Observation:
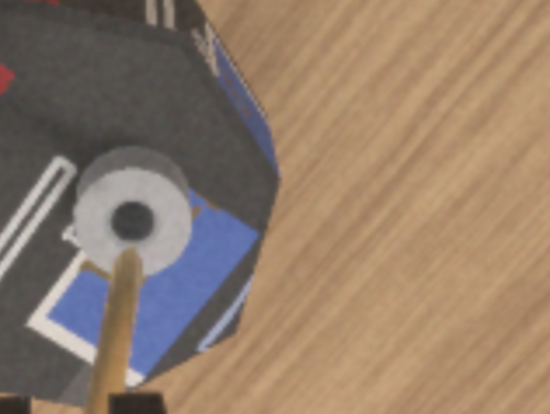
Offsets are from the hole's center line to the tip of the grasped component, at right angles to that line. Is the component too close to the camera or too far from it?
Too close
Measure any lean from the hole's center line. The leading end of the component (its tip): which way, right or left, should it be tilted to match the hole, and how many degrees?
Left, 4°
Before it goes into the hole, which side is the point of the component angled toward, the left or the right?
It's angled toward the right.
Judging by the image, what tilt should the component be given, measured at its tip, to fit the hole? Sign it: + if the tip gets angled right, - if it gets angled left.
-4°
